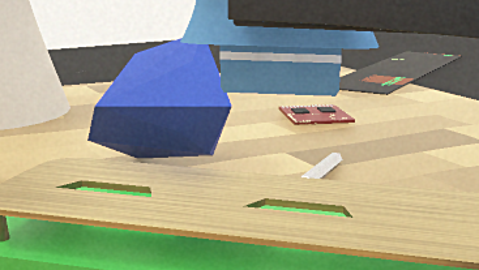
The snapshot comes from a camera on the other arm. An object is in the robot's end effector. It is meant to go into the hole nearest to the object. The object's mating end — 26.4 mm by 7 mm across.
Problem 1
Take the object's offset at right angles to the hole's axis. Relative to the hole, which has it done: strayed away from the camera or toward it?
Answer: away

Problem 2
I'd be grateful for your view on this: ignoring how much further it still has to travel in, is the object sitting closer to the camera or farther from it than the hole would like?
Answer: farther

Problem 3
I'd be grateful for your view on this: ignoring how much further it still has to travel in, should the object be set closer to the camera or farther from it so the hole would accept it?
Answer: closer

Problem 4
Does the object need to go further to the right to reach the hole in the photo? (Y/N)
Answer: Y

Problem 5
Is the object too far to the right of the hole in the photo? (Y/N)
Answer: N

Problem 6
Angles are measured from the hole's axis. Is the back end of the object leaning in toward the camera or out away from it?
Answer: away

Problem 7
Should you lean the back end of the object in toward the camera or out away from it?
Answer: toward
